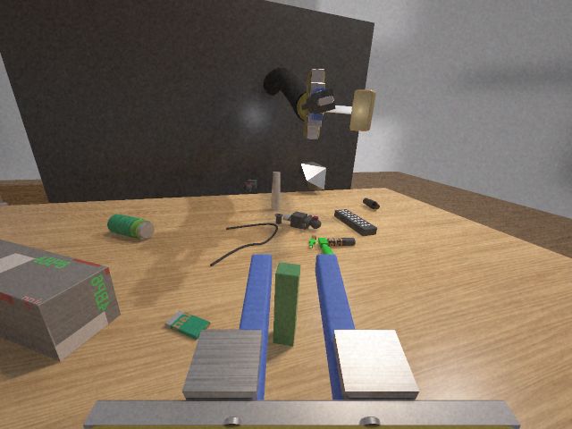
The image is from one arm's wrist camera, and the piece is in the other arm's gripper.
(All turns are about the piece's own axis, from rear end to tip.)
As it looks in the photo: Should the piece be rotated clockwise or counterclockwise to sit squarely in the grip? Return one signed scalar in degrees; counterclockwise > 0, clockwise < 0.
-16
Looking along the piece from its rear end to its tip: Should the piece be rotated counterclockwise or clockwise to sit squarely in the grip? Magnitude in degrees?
16 deg counterclockwise
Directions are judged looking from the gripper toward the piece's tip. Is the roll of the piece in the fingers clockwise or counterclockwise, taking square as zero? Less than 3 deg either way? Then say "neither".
Clockwise
